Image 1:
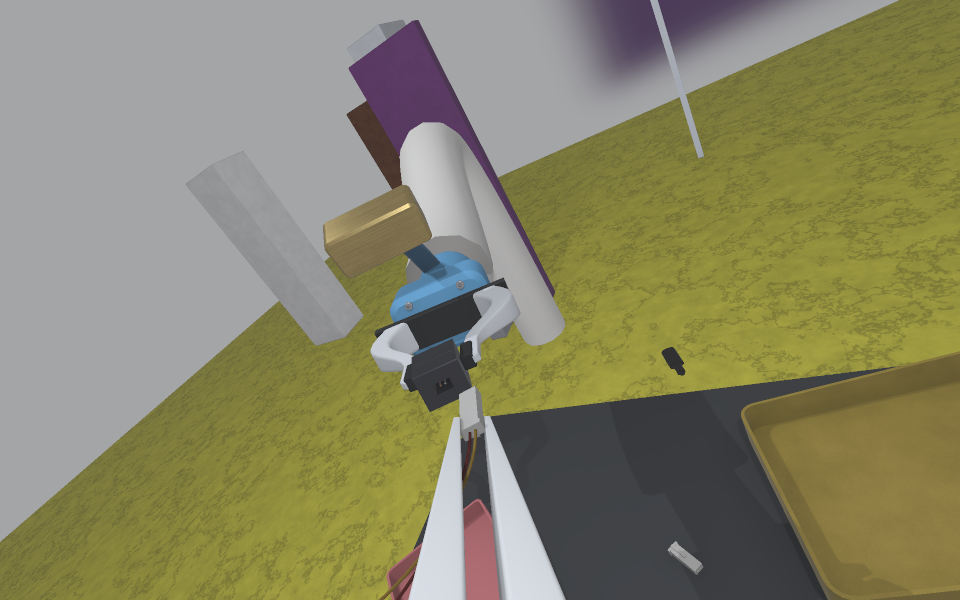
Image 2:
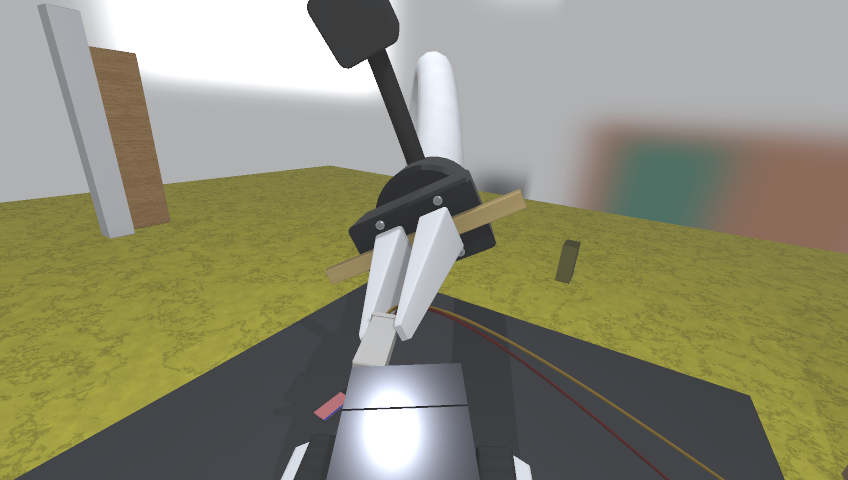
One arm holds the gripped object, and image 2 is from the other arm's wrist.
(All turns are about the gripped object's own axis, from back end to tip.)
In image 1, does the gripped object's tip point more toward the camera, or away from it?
away
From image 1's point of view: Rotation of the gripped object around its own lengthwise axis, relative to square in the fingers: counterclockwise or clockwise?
counterclockwise
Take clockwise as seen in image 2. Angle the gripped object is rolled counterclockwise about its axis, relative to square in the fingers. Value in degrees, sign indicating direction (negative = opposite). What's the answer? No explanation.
-31
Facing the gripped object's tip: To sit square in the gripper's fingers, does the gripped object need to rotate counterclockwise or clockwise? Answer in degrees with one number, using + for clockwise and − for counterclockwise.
-31
